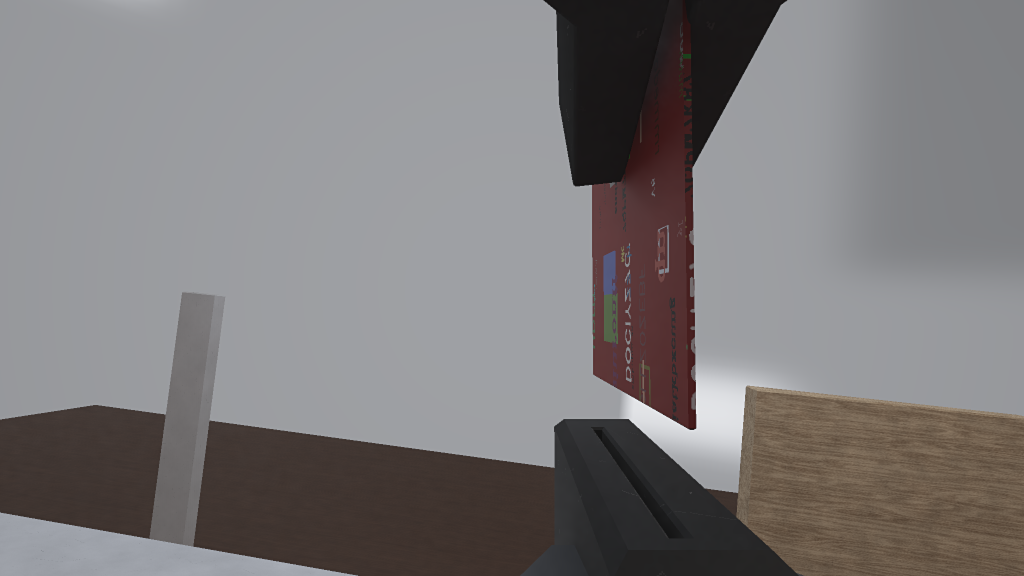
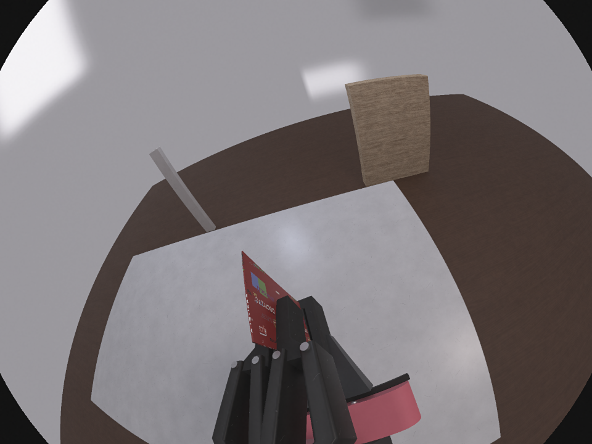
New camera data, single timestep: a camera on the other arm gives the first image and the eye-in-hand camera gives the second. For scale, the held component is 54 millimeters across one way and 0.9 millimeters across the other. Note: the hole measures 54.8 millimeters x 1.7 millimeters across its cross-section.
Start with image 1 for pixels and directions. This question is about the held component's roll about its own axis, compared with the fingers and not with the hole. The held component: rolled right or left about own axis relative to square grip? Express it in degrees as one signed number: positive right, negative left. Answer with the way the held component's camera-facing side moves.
3
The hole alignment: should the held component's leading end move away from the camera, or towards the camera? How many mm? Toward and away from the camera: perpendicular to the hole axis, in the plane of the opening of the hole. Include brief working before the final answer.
Image 1: tip at [628, 394], hole at [625, 464]
Image 2: tip at [306, 330], hole at [310, 335]
Let g be the gap along the axis, d the offset away from image 1's camera, and s the offset to the right in image 1
s ≈ 0.6 mm
In image 1 it looks 10.7 mm out along the axis: 0.97 g + 0.26 d = 10.7
In image 2 it looks -2.7 mm across the axis (down is positive): -0.83 d - 0.56 s = -2.7
Solving: g = 10.3 mm, d = 2.8 mm
Answer: 2.8 mm towards
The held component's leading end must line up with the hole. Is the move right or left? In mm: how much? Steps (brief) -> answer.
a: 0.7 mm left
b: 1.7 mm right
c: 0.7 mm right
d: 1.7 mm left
Tip at [628, 394], hole at [625, 464]
Gap along the axis ≈ 10.3 mm
Pushed straight in, it lands at [629, 459]
Its miss has a component of 4.3 px right
Scale that way ≈ 6.56 px/mm
Offset = 4.3 / 6.56 = 0.7 mm
Answer: a
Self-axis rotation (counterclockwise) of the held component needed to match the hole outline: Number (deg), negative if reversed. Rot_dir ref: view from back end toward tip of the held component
-3
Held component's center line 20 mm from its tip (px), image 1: [627, 268]
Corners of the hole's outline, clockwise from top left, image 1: [594, 428], [602, 428], [685, 533], [669, 533]
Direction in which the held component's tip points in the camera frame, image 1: [0.00, 1.00, -0.04]
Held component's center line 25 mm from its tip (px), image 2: [294, 323]
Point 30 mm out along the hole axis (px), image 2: [296, 328]
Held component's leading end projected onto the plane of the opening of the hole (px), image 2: [311, 332]
